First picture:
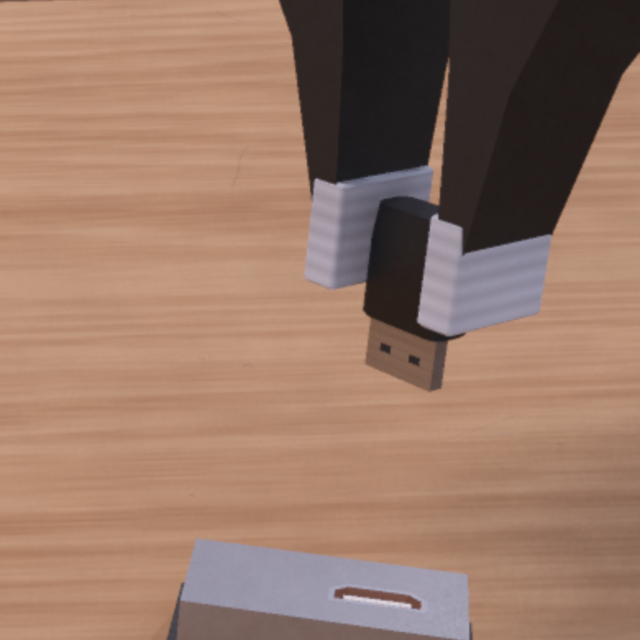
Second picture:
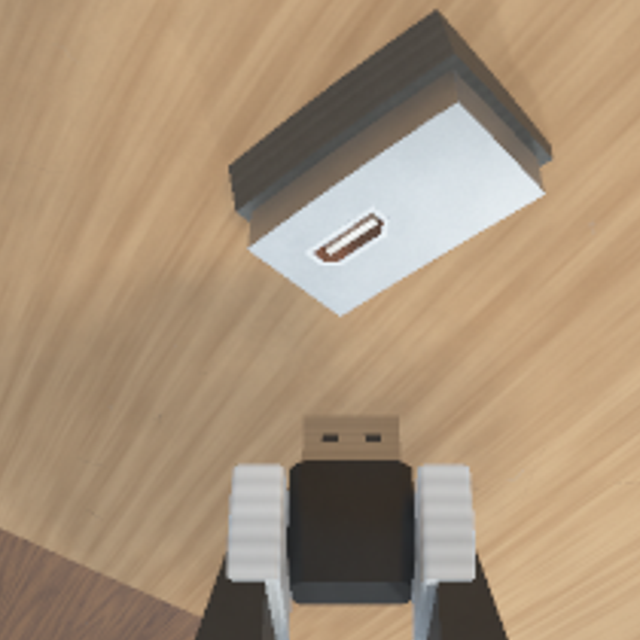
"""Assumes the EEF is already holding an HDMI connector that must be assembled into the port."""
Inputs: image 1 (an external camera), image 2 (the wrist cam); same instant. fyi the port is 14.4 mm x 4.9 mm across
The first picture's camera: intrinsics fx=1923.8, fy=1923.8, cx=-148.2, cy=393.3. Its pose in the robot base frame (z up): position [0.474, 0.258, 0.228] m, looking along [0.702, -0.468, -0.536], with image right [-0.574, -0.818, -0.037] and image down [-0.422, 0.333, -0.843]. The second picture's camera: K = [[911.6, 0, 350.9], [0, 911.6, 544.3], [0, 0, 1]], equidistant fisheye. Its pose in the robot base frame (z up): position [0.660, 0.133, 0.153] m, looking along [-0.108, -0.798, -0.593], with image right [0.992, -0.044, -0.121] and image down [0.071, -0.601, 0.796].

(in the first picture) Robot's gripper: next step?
Twist the HDMI connector 42 deg counterclockwise, as seen from its rear end. Then push it straight in.
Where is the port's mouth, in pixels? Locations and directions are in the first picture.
[377, 597]
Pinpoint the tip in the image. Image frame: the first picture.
[406, 376]
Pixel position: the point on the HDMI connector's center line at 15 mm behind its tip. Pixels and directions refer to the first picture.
[417, 289]
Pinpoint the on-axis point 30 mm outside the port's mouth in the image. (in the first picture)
[398, 436]
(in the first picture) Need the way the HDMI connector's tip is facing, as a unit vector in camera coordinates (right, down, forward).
[-0.01, 0.92, 0.38]
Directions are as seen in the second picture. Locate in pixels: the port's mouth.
[350, 240]
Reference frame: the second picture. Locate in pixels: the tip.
[351, 423]
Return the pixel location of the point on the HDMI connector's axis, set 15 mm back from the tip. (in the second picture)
[351, 509]
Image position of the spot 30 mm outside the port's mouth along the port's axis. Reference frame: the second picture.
[350, 368]
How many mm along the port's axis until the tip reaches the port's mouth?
40.8 mm
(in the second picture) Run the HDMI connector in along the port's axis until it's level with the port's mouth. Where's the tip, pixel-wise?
[351, 239]
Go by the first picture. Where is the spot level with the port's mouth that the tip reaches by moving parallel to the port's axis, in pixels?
[377, 597]
